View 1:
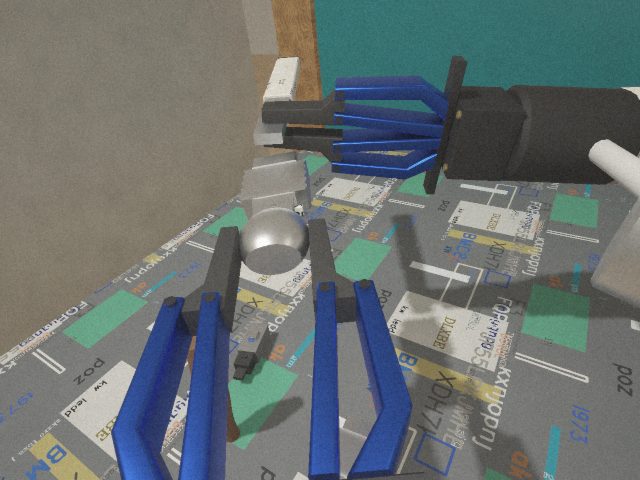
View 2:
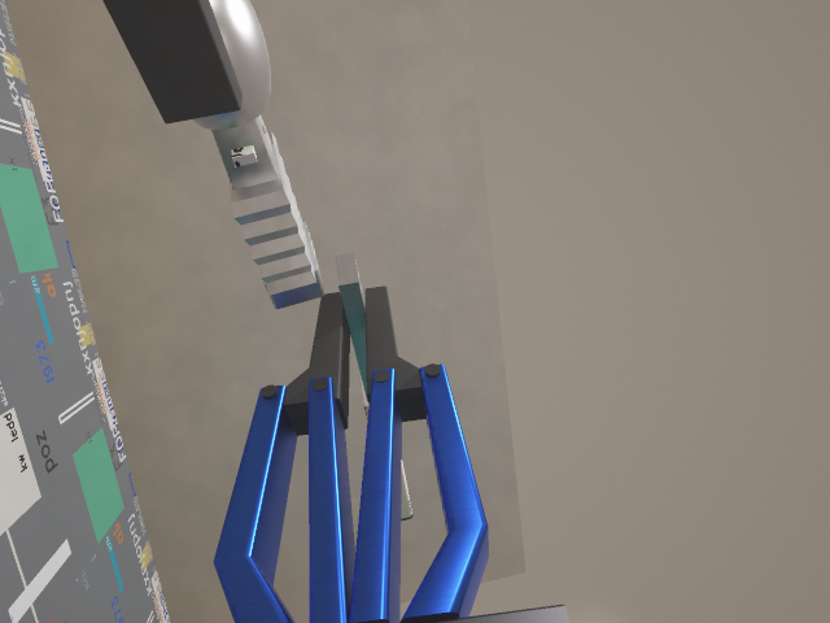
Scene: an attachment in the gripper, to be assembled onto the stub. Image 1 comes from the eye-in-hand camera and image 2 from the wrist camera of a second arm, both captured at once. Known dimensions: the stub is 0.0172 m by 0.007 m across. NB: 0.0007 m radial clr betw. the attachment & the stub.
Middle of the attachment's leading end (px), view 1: [277, 166]
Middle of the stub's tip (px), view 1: [268, 139]
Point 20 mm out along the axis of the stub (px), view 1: [263, 154]
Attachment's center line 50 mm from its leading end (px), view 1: [275, 214]
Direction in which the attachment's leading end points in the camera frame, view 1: [-0.06, -0.64, 0.76]
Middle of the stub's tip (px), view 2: [346, 268]
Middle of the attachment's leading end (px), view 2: [295, 276]
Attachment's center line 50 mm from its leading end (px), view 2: [241, 134]
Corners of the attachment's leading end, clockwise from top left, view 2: [267, 259], [313, 246], [326, 296], [275, 310]
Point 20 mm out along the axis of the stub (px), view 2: [334, 217]
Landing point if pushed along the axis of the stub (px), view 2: [297, 284]
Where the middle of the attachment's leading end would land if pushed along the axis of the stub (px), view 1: [278, 163]

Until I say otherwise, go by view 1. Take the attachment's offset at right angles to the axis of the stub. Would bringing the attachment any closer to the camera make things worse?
No

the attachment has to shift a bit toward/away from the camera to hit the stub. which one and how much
toward, 14.4 mm

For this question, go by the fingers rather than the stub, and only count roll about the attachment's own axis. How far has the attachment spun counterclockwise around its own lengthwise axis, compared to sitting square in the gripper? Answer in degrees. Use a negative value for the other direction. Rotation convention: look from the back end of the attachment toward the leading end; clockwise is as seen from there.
6

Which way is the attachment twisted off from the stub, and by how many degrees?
Counterclockwise, 6°

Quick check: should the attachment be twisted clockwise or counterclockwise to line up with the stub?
clockwise

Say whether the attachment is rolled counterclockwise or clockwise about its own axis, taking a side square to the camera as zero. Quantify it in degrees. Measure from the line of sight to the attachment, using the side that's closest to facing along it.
Counterclockwise, 16°

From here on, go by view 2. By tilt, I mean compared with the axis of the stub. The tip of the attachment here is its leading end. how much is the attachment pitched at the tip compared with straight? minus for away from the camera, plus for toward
-4°
